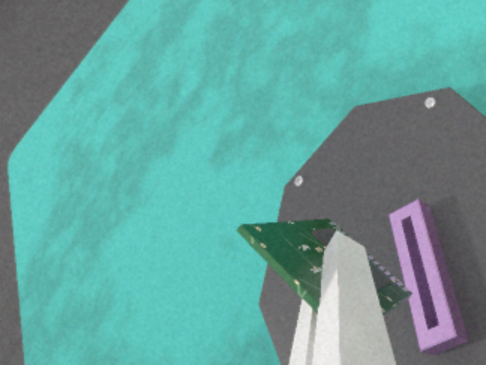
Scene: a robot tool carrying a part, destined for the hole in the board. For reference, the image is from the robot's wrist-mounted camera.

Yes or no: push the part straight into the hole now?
No. Swing the part's rear end 10.6° up in the image and 25.0° farther from the camera, pivoting on its tip. Twist it 30.3° clockwise, as seen from its rear end. Move the part 2.9 mm up in the image and 3.9 mm closer to the camera. Then guide it straight in.
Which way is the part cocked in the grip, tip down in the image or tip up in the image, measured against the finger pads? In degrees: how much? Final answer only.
down, 5.0°
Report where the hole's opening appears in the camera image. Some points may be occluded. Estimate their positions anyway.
(418, 268)
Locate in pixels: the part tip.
(367, 256)
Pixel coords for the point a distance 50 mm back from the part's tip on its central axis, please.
(292, 278)
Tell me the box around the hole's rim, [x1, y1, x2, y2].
[400, 215, 439, 330]
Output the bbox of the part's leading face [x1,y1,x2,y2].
[326, 218, 413, 298]
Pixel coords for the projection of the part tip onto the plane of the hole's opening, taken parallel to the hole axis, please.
(404, 273)
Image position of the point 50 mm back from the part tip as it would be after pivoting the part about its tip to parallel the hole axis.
(236, 195)
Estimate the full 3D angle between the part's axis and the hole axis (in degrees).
27.0°
